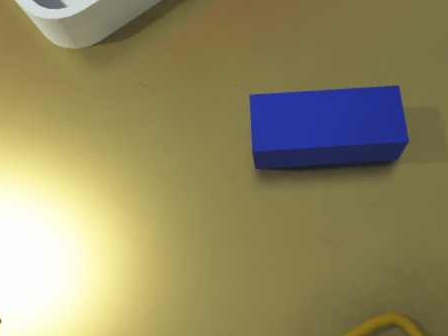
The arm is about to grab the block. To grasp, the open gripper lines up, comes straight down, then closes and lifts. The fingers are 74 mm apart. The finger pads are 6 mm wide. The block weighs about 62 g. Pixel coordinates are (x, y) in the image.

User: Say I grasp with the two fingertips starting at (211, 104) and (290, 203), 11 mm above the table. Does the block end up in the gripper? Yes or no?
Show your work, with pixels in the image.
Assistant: Way in: clear.
The fingers overlap it by 14 mm from their tips.
They only catch its edge, so the first finger pushes it aside.
Answer: No
